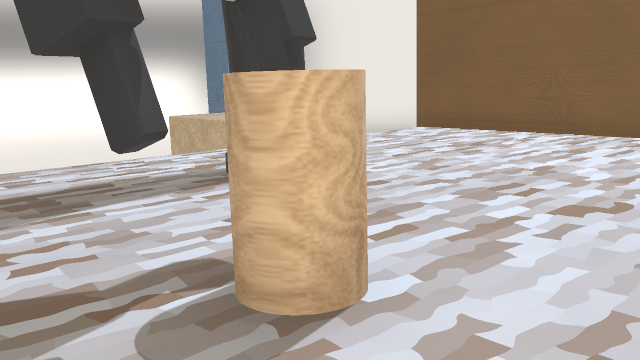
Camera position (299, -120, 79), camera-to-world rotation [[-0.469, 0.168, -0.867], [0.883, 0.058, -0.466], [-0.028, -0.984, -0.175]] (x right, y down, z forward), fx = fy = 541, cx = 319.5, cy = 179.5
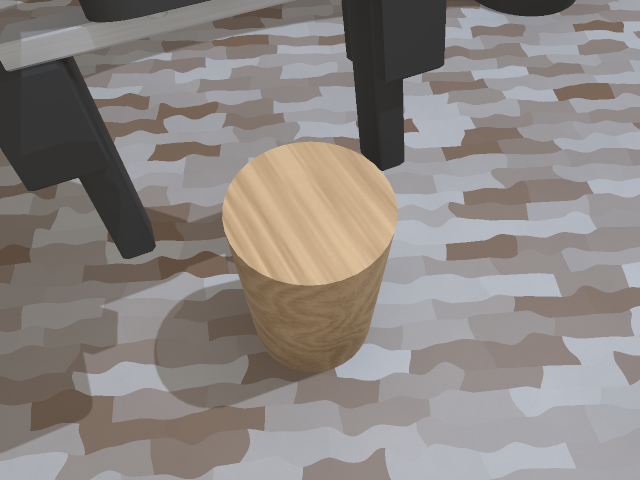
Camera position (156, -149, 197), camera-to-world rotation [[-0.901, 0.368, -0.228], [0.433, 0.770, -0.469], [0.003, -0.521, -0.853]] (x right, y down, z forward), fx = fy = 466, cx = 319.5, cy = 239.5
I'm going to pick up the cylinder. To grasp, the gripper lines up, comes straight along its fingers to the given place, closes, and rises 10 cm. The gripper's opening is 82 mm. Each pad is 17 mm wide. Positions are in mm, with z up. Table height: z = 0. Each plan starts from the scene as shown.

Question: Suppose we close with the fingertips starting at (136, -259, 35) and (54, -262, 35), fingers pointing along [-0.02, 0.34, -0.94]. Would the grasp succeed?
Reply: No.

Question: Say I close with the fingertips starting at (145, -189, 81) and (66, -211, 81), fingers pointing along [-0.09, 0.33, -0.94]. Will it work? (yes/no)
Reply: no

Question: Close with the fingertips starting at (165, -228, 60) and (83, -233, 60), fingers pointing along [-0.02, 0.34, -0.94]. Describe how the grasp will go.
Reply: It's held firmly, and lifts cleanly.

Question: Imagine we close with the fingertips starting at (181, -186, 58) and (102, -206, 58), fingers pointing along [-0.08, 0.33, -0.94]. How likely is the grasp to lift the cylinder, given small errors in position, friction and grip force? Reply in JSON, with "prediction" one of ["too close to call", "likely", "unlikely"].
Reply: {"prediction": "unlikely"}

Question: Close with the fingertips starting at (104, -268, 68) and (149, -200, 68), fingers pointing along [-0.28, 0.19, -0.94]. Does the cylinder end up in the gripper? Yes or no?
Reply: Yes

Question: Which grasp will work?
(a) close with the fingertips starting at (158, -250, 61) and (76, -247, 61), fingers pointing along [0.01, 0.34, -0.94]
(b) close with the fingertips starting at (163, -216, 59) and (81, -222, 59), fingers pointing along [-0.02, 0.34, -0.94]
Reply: (b)

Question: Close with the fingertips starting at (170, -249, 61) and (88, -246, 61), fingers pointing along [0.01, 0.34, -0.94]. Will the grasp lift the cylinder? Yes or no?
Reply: No

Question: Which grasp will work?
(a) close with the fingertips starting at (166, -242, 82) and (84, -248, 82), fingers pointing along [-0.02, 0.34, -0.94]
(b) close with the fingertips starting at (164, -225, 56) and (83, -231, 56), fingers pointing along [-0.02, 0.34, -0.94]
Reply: (b)

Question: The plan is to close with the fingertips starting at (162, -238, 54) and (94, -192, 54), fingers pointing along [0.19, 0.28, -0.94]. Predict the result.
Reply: It's held firmly, and lifts cleanly.

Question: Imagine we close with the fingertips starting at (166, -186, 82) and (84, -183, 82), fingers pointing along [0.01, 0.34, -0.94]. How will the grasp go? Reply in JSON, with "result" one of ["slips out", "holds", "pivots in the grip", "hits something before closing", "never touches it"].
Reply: {"result": "never touches it"}
